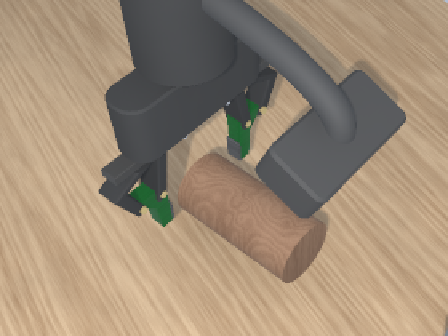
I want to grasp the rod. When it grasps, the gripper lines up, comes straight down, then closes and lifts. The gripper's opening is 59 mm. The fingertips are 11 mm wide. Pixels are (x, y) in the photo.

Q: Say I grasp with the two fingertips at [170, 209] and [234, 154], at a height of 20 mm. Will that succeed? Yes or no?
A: Yes
